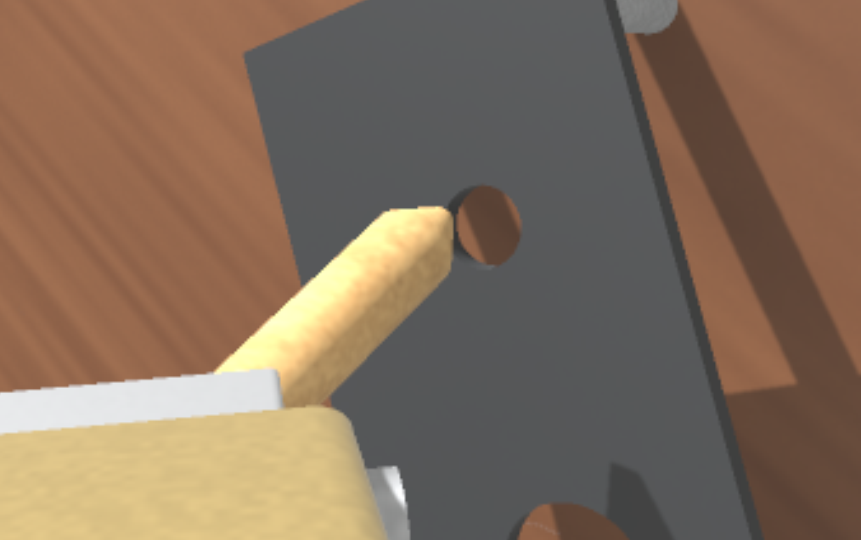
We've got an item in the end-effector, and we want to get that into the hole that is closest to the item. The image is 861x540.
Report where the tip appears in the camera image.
(442, 217)
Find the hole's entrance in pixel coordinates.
(481, 227)
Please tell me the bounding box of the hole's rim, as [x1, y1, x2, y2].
[443, 185, 521, 268]
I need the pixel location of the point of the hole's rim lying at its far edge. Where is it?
(444, 233)
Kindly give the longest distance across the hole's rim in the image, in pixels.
84 px
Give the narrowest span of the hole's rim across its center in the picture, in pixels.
77 px
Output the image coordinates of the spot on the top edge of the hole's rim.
(473, 185)
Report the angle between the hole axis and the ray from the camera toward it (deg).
27.8°
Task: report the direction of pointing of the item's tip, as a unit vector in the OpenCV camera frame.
[0.68, -0.57, 0.46]
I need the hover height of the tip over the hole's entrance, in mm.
12 mm
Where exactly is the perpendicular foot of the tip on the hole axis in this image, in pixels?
(410, 240)
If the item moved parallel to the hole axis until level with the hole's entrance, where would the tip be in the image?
(511, 205)
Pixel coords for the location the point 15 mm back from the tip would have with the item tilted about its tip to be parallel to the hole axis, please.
(334, 236)
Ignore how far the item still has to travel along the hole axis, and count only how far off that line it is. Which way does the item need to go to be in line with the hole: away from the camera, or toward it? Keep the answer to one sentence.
It needs to go away from the camera.
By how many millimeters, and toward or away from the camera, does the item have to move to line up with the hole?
3 mm away from the camera.
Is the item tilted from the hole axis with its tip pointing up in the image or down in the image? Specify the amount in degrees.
Up, 26.1°
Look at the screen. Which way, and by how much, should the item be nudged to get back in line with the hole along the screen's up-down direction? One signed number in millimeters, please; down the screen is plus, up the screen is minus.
+1 mm
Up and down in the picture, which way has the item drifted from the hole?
Up
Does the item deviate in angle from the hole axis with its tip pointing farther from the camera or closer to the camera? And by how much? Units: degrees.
Closer, 15.4°
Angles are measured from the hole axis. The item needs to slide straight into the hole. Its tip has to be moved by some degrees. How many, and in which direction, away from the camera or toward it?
15.4 degrees, away from the camera.
